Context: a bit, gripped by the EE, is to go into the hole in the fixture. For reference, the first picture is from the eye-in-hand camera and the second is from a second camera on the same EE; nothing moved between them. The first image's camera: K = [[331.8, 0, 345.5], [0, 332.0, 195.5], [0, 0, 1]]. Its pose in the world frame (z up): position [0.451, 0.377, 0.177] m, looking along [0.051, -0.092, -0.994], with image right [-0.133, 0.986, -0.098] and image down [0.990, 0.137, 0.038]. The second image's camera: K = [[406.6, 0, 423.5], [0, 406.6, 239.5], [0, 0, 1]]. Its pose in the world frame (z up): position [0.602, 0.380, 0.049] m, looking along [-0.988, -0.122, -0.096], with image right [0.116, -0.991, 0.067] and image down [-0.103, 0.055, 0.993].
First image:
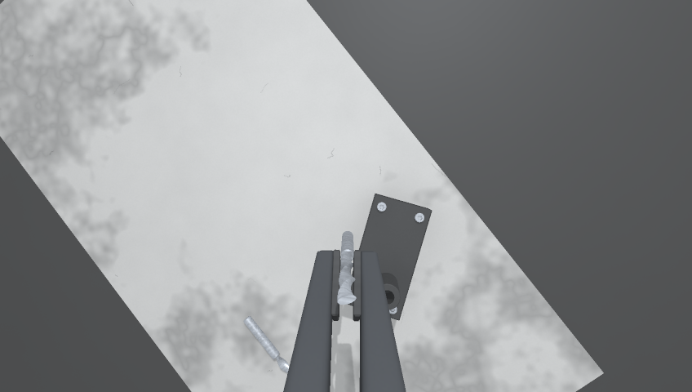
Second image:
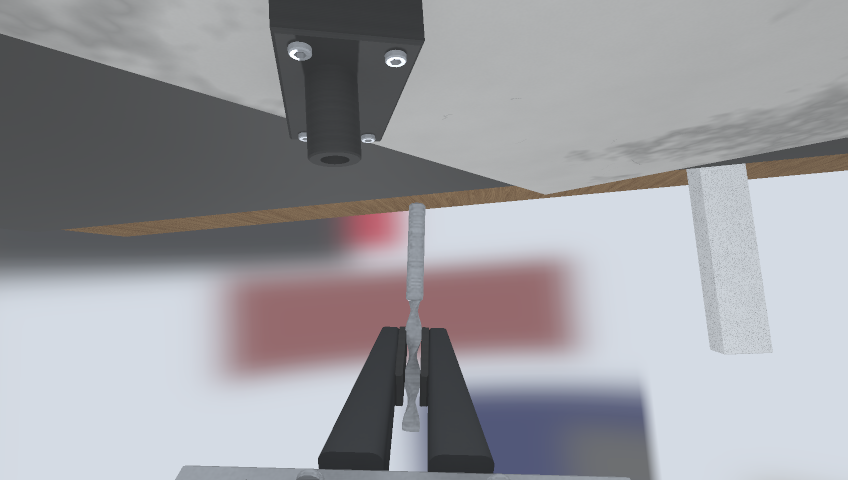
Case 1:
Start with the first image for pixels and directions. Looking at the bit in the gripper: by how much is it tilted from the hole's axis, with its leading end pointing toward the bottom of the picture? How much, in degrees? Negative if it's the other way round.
-6
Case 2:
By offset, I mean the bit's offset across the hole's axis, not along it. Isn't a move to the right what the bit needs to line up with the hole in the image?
Yes
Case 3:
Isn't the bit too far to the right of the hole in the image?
No
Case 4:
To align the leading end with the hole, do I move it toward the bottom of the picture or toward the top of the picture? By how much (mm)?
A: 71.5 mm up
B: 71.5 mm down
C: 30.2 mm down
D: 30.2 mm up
C
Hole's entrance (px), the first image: (387, 297)
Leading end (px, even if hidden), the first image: (347, 236)
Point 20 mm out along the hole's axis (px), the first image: (388, 313)
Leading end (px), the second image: (417, 204)
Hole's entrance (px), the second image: (335, 160)
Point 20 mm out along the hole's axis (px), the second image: (339, 242)
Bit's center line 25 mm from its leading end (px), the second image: (415, 284)
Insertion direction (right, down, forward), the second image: [-0.07, -0.99, 0.10]
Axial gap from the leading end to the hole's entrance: 6.6 mm
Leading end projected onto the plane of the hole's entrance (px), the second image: (415, 183)
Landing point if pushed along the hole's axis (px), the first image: (348, 233)
